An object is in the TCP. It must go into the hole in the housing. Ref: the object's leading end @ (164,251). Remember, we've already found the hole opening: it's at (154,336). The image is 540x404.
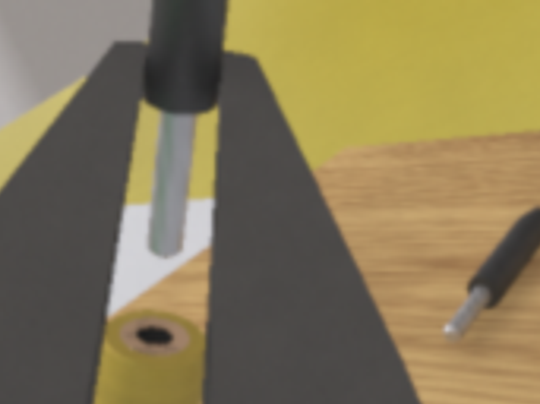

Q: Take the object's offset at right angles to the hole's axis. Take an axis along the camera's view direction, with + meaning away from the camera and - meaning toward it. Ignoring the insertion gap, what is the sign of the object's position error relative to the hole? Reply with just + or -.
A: -

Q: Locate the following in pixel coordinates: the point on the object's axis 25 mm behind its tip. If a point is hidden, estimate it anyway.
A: (186,38)

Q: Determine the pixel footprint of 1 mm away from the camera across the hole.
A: 4.8

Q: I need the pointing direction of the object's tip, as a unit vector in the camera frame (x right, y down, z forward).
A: [-0.10, 0.95, 0.31]

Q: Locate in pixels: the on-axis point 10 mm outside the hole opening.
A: (162,257)

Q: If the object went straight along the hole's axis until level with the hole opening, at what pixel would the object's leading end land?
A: (154,344)
